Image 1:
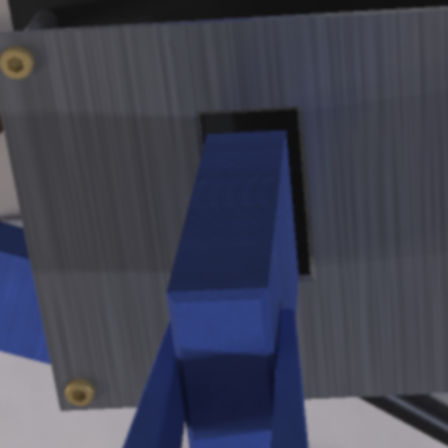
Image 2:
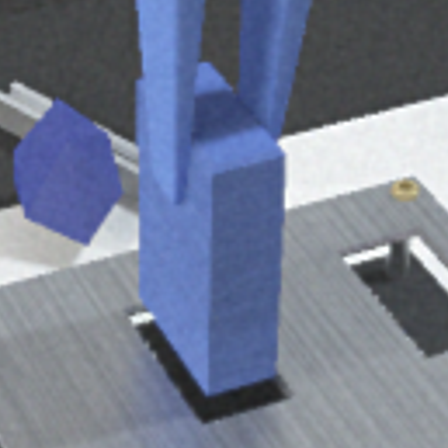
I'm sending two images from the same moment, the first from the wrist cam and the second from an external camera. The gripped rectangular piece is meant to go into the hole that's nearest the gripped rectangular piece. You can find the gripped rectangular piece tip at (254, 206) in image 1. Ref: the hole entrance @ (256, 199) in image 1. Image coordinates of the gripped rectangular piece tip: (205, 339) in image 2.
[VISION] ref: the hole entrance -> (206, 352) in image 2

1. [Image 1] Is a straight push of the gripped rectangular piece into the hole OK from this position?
Yes. It's lined up and straight, so push it straight in.
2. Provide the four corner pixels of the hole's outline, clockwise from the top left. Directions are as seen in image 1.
(199, 116), (297, 110), (310, 277), (219, 281)
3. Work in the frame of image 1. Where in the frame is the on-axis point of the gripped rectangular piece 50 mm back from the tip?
(231, 359)
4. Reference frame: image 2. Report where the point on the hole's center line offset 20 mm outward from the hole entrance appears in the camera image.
(208, 276)
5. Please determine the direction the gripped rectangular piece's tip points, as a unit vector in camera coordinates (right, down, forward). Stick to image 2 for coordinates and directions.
[0.02, 0.76, 0.65]
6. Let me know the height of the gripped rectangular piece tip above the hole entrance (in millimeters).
3.4 mm
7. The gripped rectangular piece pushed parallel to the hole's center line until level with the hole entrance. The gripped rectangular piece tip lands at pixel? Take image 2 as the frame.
(205, 351)
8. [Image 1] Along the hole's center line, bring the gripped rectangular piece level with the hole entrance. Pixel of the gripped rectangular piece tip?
(255, 198)
